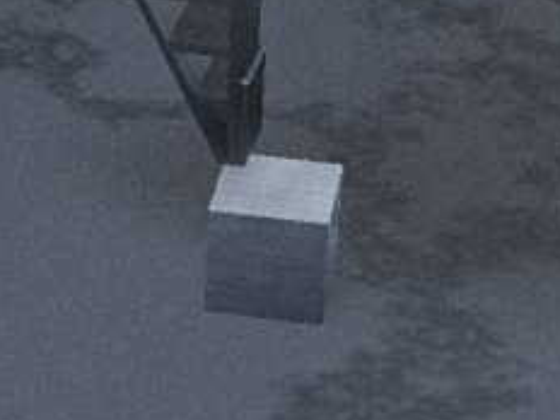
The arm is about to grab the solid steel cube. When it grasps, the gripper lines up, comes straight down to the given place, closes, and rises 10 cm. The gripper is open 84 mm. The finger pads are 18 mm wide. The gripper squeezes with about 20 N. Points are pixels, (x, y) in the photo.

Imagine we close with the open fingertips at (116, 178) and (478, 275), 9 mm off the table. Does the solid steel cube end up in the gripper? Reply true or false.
true
